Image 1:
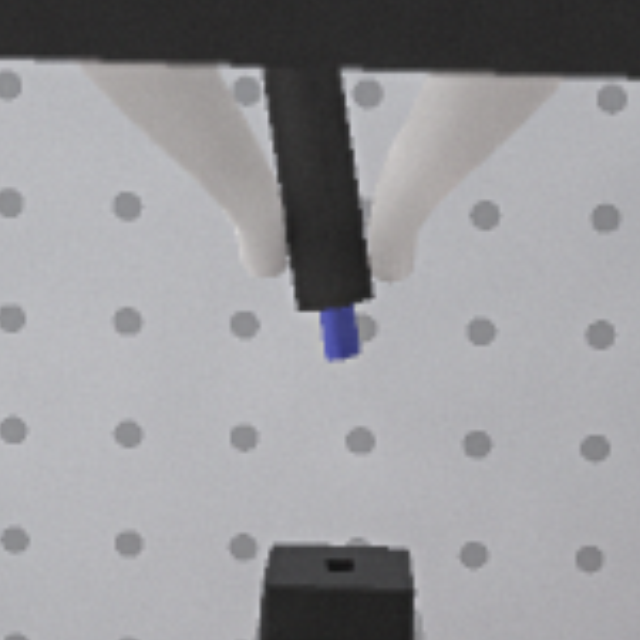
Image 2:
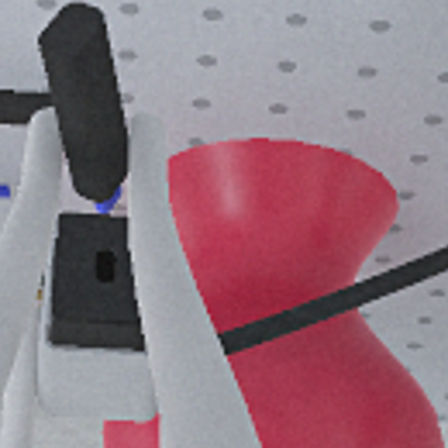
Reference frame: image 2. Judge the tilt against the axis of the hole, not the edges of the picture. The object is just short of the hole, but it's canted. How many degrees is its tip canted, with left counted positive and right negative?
-10°

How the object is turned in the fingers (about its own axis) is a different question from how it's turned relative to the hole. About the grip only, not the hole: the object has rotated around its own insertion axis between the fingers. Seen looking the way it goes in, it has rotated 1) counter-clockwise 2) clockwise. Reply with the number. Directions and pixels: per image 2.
2

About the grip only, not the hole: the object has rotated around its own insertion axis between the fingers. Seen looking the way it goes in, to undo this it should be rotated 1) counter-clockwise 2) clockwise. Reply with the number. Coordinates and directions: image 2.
1

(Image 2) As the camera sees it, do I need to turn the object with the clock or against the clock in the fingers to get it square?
against

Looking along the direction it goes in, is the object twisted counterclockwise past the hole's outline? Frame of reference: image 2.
No.

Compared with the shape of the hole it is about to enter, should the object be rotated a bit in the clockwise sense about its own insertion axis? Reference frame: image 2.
No

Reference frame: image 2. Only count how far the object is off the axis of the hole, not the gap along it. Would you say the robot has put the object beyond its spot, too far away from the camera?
No

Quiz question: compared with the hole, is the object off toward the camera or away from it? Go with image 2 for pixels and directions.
Toward it

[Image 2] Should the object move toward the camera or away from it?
away
